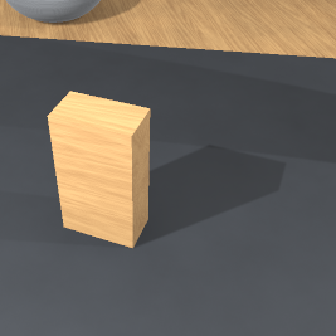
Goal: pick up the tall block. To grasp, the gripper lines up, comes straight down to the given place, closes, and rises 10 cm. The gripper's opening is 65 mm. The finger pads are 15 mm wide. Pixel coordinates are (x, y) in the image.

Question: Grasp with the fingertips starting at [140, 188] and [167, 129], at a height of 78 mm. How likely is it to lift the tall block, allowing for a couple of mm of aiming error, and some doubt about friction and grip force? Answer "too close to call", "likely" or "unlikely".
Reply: likely
